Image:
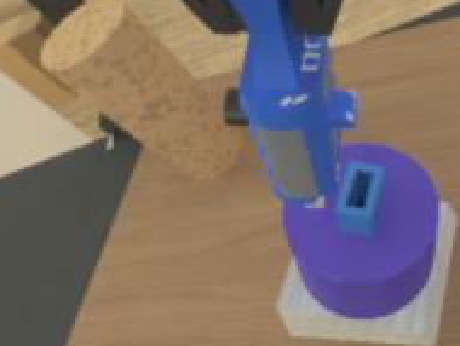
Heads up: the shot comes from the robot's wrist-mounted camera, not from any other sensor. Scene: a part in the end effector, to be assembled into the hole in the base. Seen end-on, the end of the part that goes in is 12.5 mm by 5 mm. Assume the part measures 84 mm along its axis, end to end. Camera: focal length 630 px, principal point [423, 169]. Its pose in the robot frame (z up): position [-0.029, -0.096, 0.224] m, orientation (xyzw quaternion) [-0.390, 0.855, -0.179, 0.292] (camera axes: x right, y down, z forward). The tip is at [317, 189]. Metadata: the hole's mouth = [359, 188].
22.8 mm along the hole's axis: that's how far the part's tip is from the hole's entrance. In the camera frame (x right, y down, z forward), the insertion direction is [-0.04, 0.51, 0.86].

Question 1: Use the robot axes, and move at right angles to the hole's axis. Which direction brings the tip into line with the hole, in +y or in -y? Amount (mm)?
15.2 mm -y

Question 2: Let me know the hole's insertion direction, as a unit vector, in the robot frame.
[0.28, 0.28, -0.92]

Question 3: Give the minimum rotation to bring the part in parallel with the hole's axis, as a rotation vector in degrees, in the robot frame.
[1, 0, 0]

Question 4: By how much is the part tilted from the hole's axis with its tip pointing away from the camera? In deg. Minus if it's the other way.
0

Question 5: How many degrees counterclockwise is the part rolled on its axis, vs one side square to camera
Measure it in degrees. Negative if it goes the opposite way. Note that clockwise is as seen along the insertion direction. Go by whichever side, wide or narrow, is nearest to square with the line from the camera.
-17

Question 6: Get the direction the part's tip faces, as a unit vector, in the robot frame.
[0.28, 0.27, -0.92]

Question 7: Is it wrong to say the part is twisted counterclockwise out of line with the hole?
No

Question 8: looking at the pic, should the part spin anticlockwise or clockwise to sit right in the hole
clockwise

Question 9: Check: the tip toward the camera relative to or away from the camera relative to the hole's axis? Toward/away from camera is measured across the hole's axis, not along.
Toward

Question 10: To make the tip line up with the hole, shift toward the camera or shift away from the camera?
Away
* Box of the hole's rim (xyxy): [346, 170, 373, 208]
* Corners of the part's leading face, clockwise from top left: [310, 170], [327, 171], [324, 208], [306, 207]
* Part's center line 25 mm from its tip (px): [305, 141]
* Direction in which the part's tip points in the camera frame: [-0.03, 0.50, 0.86]
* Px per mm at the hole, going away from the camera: 2.7
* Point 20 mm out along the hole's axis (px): [356, 156]
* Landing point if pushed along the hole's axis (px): [325, 224]
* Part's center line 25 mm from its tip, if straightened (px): [306, 140]
